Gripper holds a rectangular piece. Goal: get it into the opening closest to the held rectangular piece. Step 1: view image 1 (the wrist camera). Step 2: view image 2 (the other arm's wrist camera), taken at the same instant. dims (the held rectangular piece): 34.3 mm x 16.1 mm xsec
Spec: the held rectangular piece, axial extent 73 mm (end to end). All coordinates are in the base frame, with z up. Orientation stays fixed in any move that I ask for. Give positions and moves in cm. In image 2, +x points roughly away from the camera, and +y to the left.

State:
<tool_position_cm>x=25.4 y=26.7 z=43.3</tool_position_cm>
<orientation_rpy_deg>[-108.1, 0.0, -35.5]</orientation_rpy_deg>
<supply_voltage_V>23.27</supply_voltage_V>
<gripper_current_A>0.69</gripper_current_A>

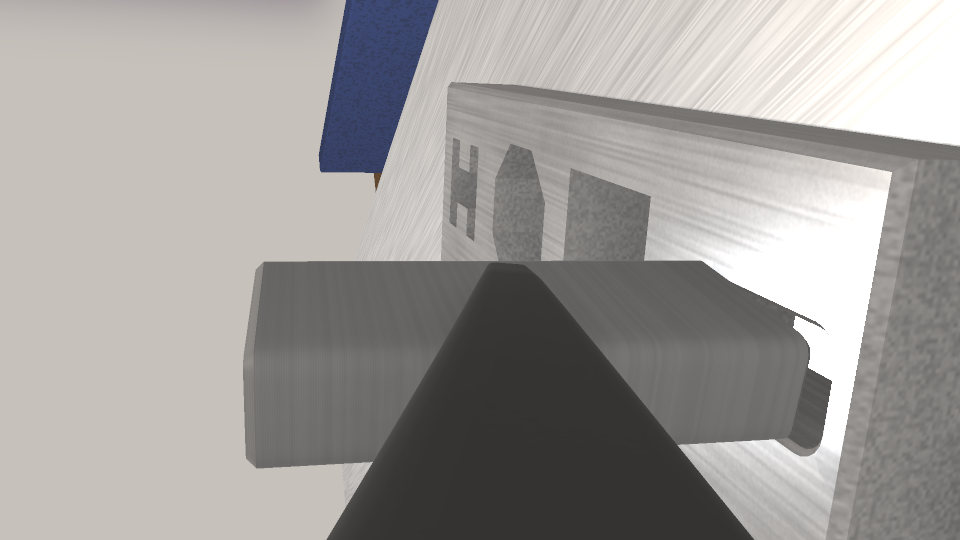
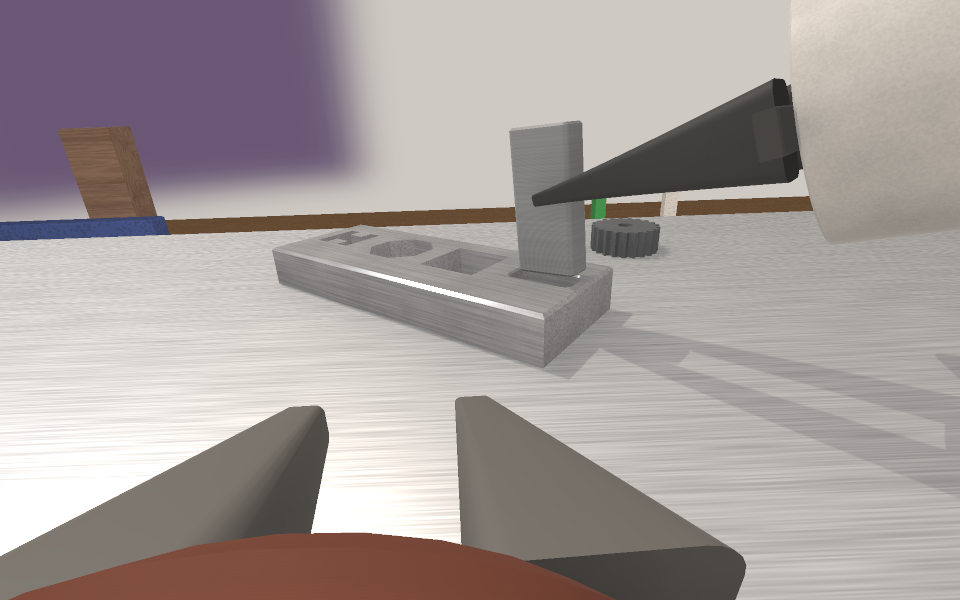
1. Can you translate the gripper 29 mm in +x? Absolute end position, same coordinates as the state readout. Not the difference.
x=28.3 y=26.7 z=43.3
